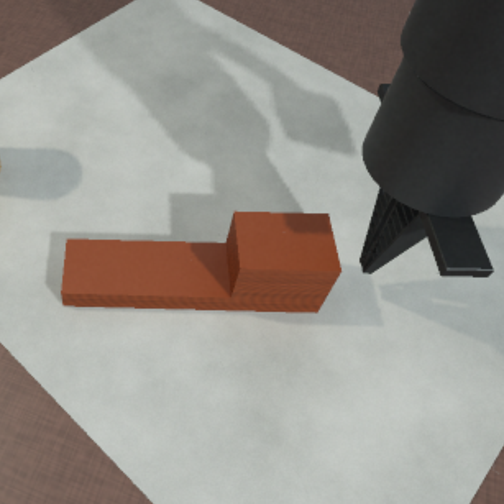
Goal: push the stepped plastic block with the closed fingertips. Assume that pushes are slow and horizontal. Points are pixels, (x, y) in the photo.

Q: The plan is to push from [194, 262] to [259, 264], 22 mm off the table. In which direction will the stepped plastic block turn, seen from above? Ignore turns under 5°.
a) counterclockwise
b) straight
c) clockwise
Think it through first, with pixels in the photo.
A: In the photo, it goes mostly right.
The center of mass is at [226, 267]. Projected to the push's height, it's at [227, 263].
The push's line passes through the center of mass.
Pushing right, through the center of mass, slides it with almost no turn.
Answer: b
